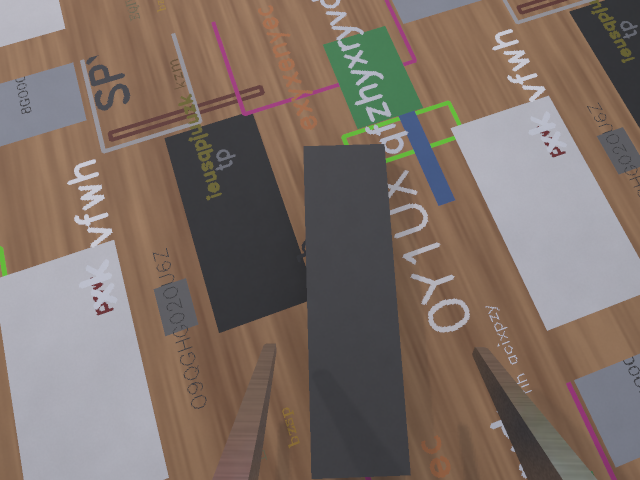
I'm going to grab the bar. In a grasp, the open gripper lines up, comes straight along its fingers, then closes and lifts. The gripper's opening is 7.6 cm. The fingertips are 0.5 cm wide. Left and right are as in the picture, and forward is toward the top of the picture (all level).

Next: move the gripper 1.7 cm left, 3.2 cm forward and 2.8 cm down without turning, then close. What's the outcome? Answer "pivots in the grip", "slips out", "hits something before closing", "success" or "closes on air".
success

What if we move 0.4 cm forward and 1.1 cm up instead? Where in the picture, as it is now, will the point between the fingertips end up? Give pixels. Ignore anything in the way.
(379, 341)

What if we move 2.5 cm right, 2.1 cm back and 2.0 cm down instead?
(425, 391)
